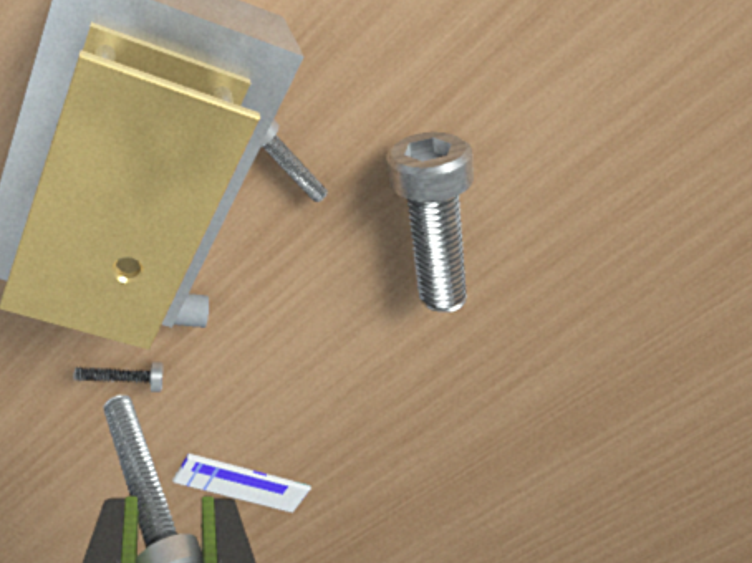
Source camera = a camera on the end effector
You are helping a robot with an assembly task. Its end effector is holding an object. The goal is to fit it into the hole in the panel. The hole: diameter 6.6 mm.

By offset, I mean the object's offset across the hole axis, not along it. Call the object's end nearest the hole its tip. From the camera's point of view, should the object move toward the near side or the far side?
Toward the near side.

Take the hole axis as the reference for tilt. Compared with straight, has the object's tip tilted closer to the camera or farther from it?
Closer to the camera.

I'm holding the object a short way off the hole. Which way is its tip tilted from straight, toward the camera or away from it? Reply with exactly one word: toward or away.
toward

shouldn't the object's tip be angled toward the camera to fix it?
no

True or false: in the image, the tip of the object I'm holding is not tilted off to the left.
False
